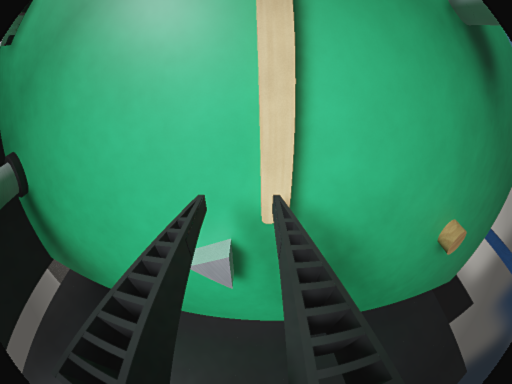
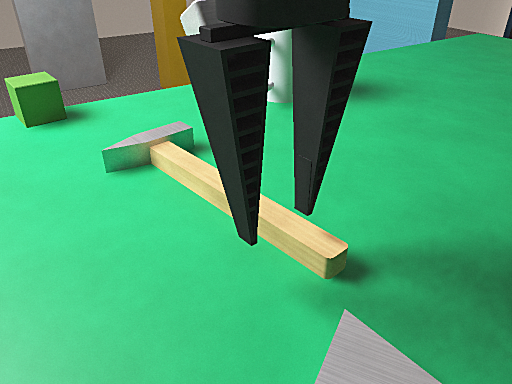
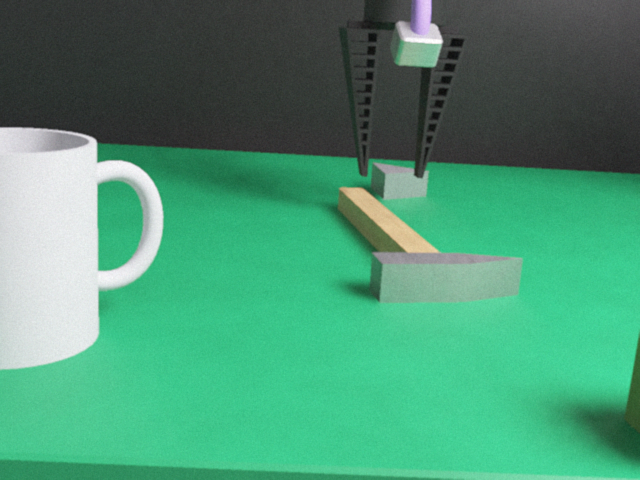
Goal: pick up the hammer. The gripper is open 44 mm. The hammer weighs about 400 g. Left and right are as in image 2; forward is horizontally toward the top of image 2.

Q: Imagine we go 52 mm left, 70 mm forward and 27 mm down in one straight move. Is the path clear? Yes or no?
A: No
